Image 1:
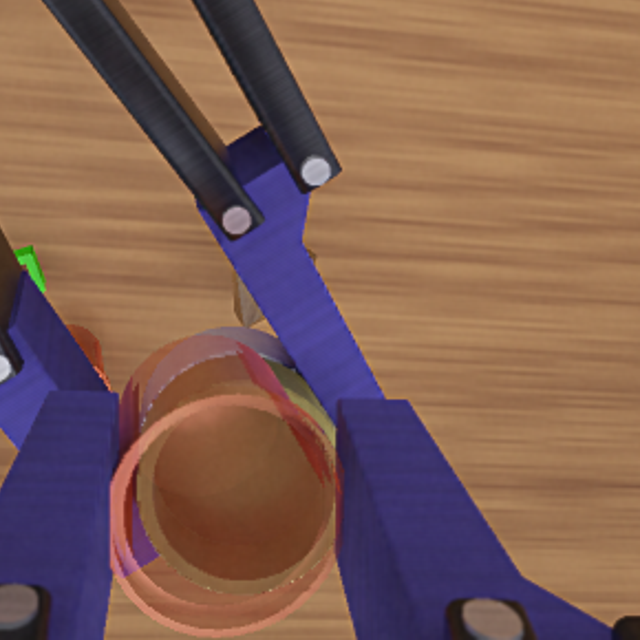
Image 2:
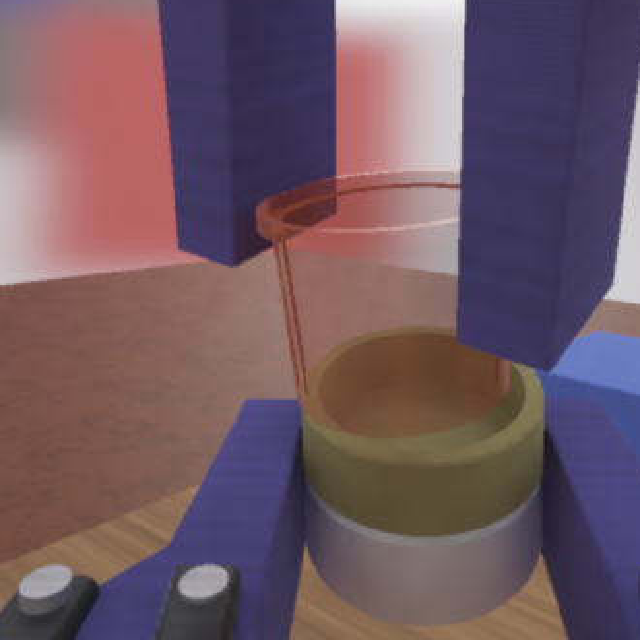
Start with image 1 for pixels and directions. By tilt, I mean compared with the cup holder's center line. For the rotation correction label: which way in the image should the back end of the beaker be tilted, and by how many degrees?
Left, 6°

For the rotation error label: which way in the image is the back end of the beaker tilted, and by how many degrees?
Right, 6°

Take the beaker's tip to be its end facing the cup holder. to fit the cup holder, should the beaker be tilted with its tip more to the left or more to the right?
right

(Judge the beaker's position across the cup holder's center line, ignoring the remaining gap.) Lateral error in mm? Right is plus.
-5.2 mm

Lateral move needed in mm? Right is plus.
5.2 mm

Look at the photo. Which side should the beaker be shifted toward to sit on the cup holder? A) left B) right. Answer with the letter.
B

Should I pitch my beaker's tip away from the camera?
Yes.

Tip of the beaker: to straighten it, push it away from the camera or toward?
Away

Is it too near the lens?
Yes

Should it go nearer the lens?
No
